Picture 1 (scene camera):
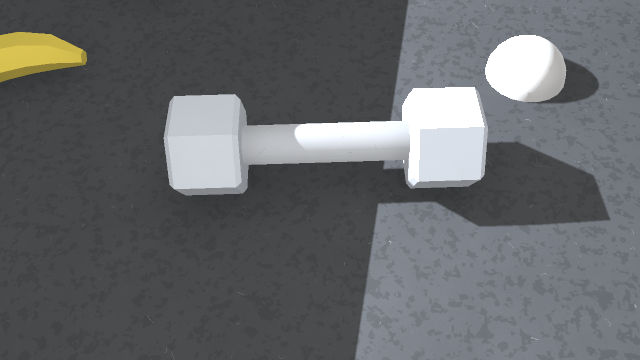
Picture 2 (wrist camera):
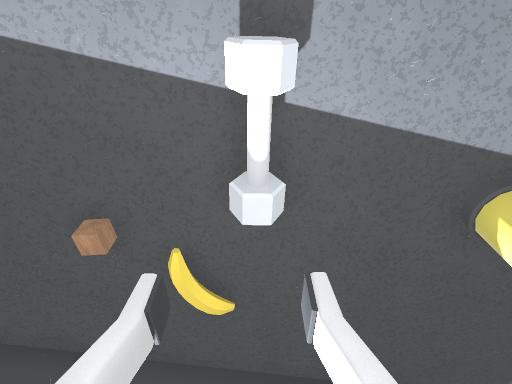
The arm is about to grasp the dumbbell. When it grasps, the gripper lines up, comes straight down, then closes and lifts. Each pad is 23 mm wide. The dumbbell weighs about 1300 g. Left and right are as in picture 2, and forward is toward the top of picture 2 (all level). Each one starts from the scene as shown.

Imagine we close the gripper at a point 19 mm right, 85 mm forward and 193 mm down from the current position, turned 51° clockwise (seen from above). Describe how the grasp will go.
A finger hits the dumbbell on the way in.

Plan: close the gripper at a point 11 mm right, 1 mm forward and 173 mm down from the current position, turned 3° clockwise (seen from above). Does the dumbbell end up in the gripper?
No

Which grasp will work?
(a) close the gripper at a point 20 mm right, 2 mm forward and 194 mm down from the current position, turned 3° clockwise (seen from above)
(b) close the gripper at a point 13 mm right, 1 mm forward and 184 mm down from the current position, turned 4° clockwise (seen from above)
(a)

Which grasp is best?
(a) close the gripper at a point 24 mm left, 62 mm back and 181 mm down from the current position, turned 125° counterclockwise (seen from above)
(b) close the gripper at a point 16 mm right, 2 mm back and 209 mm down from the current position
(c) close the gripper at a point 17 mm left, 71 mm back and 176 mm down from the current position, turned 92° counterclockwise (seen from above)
(b)

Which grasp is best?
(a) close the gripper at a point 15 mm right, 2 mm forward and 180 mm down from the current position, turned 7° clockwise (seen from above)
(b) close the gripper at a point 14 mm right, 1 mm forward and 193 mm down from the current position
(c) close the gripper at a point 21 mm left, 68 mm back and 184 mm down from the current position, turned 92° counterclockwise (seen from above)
(b)

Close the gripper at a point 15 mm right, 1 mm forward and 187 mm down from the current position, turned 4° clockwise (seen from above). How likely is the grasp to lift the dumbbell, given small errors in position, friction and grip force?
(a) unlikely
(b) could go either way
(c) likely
b
